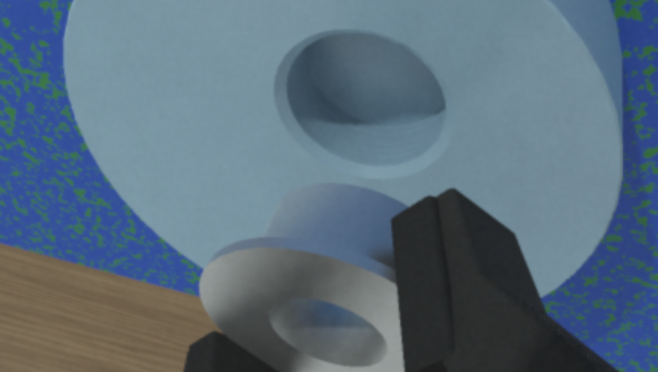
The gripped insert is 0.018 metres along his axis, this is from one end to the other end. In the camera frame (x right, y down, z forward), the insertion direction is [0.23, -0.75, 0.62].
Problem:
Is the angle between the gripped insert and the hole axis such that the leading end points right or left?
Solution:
Right

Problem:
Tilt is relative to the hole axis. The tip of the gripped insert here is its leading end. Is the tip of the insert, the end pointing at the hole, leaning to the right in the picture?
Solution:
Yes

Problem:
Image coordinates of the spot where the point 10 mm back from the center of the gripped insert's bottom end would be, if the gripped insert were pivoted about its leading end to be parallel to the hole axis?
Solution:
x=345, y=292

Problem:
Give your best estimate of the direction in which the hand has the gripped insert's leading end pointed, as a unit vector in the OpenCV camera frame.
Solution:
[0.28, -0.77, 0.58]

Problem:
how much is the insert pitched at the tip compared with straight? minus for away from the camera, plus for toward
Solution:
+3°

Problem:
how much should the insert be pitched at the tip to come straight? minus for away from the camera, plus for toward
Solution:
-3°

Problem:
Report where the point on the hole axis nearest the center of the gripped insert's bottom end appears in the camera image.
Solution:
x=322, y=219

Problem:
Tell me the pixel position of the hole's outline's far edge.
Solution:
x=345, y=166

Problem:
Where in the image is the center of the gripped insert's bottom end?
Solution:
x=359, y=247

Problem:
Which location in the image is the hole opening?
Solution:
x=362, y=111

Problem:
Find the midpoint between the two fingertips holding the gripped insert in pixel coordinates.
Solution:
x=334, y=300

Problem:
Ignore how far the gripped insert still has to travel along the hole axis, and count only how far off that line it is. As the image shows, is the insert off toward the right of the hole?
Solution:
Yes

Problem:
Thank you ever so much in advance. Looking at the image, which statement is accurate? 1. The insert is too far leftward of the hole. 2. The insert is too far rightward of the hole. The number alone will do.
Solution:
2

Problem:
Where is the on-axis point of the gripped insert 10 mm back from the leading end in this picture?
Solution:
x=342, y=293

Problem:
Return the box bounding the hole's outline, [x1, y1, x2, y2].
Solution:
[283, 38, 443, 172]

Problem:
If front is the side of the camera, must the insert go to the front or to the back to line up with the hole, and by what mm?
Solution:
To the front, 4 mm.

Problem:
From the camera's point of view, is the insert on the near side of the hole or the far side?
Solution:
The far side.

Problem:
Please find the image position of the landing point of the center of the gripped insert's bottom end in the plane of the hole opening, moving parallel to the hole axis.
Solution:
x=394, y=138
